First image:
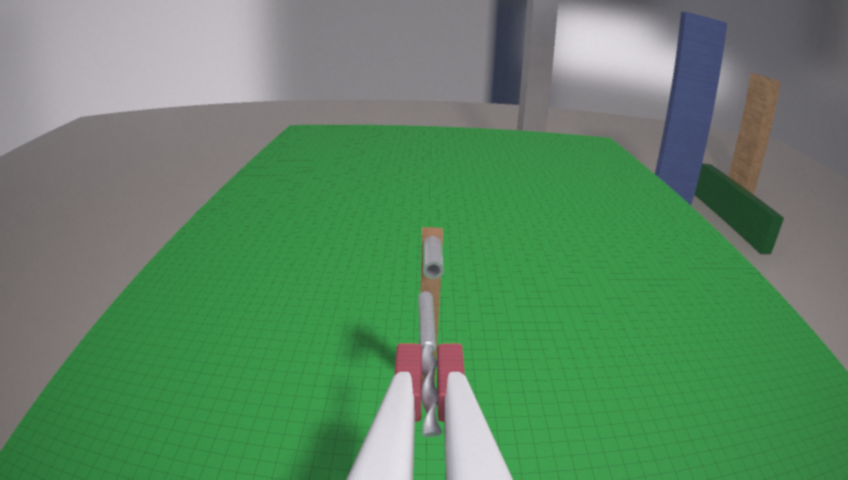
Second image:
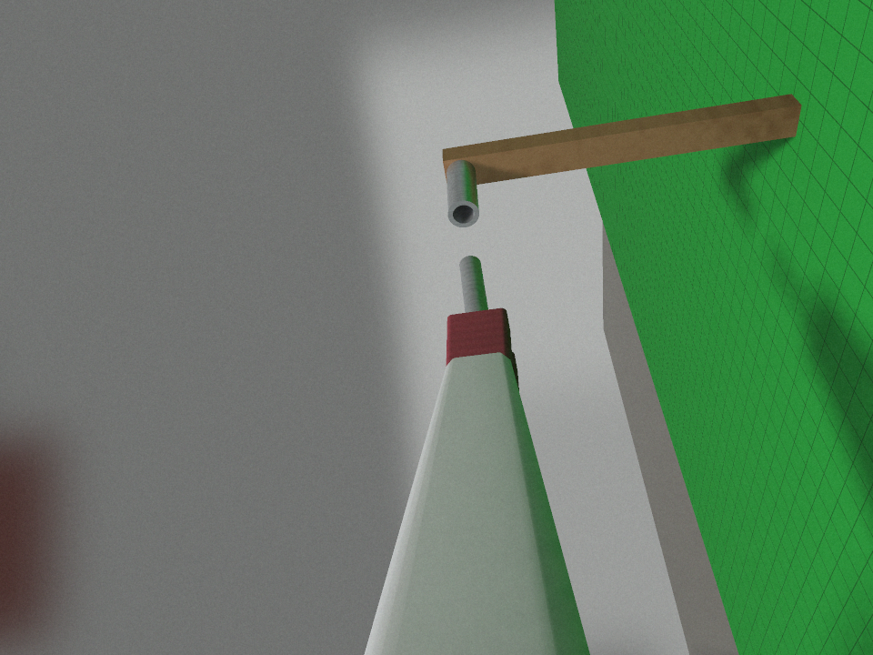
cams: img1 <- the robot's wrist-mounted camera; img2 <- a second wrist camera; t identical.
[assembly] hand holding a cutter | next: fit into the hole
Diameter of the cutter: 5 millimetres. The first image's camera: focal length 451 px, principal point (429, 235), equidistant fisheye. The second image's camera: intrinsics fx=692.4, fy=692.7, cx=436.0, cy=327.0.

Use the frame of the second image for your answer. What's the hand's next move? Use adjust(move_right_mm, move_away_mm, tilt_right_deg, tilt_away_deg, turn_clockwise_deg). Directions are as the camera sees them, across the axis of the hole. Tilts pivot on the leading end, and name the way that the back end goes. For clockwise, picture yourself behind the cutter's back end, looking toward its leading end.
adjust(-0.8, -3.1, -3, 2, 0)
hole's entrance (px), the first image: (433, 270)
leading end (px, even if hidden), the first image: (425, 296)
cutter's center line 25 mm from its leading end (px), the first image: (427, 347)
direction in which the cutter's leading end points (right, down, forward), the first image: [-0.04, -0.51, 0.86]
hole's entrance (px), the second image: (463, 214)
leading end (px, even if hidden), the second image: (469, 263)
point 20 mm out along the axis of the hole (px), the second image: (466, 263)
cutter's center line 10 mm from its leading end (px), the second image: (473, 289)
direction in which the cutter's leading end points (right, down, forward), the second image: [-0.04, -0.65, 0.76]
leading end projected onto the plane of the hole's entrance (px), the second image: (467, 224)
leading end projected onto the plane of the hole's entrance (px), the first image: (425, 271)
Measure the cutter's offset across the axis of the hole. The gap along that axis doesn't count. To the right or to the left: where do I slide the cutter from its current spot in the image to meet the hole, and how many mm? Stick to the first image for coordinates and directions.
To the right, 3.2 mm
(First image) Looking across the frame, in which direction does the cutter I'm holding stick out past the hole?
To the left.
